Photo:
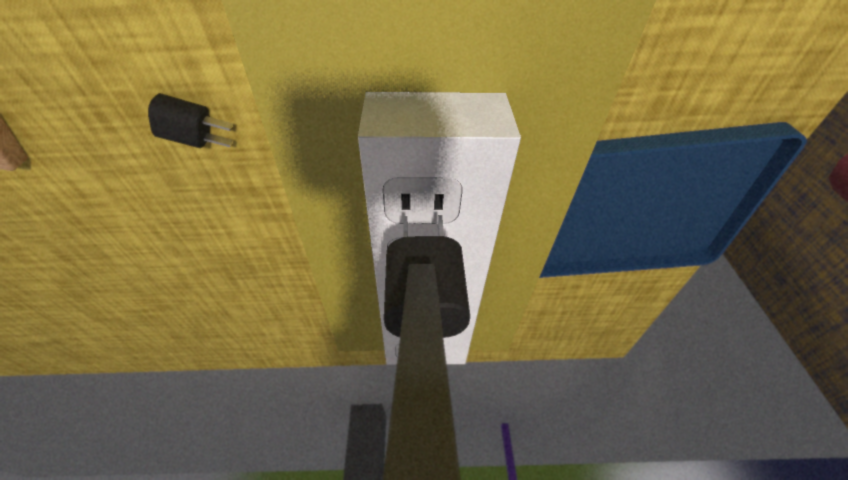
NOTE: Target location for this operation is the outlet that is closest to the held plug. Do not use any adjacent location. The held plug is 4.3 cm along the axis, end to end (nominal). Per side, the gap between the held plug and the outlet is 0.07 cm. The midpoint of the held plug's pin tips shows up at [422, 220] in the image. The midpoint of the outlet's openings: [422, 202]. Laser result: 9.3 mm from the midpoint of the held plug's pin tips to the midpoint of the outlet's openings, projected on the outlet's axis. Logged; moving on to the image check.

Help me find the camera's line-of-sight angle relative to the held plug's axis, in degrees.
46°

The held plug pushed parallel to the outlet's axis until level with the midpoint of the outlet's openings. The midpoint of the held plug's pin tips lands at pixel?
[422, 203]

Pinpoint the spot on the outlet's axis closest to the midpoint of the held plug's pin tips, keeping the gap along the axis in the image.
[422, 218]

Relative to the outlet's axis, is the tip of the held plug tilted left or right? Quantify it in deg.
left, 1°

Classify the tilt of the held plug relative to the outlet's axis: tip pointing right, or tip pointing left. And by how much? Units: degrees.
left, 1°

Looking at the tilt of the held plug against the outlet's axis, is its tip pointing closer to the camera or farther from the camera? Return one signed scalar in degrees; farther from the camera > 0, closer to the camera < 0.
-1

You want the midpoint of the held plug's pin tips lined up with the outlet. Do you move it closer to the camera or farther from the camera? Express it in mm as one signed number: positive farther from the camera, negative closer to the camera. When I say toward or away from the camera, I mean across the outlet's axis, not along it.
-1

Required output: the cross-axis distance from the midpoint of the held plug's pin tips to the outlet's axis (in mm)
1 mm
